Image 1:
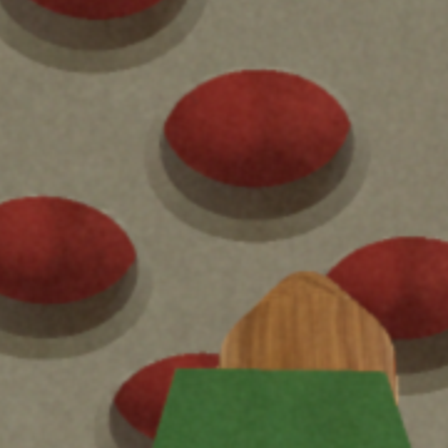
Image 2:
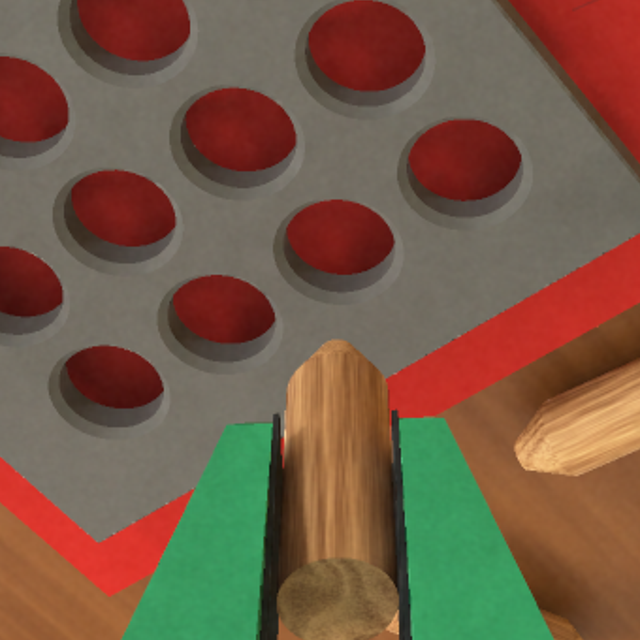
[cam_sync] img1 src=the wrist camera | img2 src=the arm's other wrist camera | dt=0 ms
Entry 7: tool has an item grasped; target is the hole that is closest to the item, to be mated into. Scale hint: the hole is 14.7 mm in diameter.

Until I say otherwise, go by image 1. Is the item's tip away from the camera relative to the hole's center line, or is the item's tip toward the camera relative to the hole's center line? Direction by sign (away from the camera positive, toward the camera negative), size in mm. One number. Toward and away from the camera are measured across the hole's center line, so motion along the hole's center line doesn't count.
-1.0

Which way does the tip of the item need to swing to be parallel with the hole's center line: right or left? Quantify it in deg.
0.7 deg left

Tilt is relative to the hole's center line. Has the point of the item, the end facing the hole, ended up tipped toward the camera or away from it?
Away from it

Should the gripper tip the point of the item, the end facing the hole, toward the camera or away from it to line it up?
Toward the camera
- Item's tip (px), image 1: (305, 296)
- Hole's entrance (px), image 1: (257, 156)
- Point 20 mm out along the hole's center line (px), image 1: (260, 352)
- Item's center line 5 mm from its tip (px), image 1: (306, 345)
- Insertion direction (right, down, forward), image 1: [-0.05, -0.49, 0.87]
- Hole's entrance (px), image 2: (338, 252)
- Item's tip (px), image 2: (337, 354)
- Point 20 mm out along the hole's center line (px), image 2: (324, 356)
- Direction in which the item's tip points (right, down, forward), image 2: [-0.04, -0.41, 0.91]
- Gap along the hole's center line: 15.9 mm
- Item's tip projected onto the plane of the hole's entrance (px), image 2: (347, 272)
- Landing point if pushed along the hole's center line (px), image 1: (299, 145)
